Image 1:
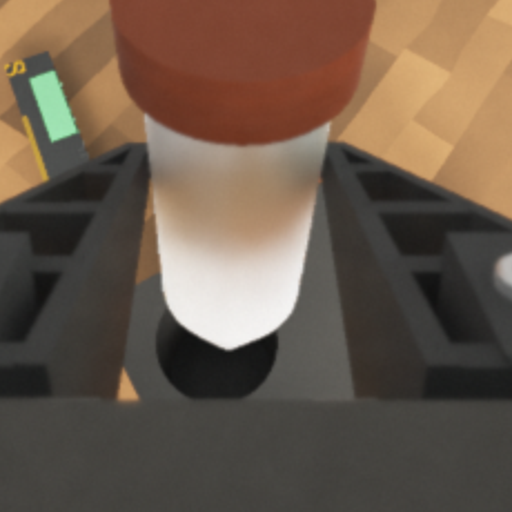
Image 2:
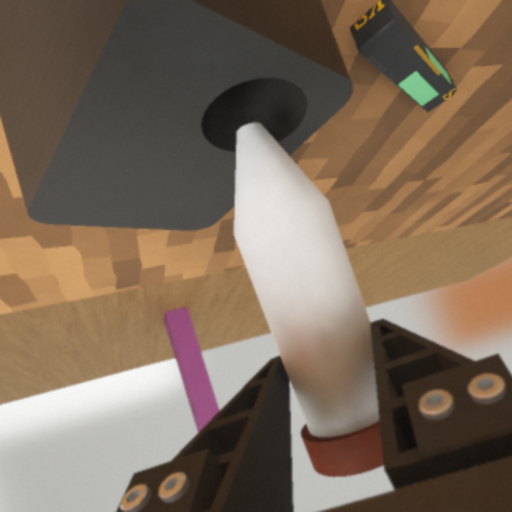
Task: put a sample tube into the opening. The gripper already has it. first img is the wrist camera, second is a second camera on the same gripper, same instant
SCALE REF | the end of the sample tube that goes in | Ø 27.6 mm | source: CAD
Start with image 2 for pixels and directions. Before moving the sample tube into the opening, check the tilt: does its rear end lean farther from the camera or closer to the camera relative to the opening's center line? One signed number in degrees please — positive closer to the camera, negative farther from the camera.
-14

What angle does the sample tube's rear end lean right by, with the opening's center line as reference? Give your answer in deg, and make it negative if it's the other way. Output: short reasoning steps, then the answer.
Leading end at (249, 129)
50 mm back along its center line: (313, 304)
If it were straight, that would be at (308, 303)
The difference has a component of 3.3 px right
At about 3.7 px/mm, that's 3.3 / 3.7 = 0.9 mm
Its rear end leans asin(0.9 / 50) = 1° that way, so its leading end points left
So: 1

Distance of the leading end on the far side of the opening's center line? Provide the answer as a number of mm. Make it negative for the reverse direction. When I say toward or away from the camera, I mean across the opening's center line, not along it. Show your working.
Image 2: leading end at (249, 129), opening at (255, 119)
Image 1: leading end at (228, 334), opening at (216, 340)
Let g be the gap along the axis, d the offset away from image 2's camera, and s the offset to the right in image 2
s ≈ -2.5 mm
In image 2 it looks 1.7 mm out along the axis: 0.83 g + 0.55 d + 0.01 s = 1.7
In image 1 it looks 1.0 mm out along the axis: 0.21 g + 0.92 d + 0.33 s = 1.0
Solving: g = 0.9 mm, d = 1.8 mm
So: 1.8

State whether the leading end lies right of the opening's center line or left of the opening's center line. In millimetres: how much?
Left, 2.5 mm

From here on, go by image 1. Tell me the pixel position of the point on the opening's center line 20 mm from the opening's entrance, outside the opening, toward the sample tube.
(214, 320)

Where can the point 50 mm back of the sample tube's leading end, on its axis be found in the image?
(233, 206)

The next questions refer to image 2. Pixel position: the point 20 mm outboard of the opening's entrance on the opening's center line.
(279, 187)

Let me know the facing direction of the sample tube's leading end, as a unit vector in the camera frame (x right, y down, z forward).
[-0.33, -0.93, -0.15]

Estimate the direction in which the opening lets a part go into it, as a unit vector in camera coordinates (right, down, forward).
[-0.32, -0.94, 0.09]

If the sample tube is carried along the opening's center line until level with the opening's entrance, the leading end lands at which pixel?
(248, 125)

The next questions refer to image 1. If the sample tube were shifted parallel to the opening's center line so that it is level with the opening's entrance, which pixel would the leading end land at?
(228, 335)
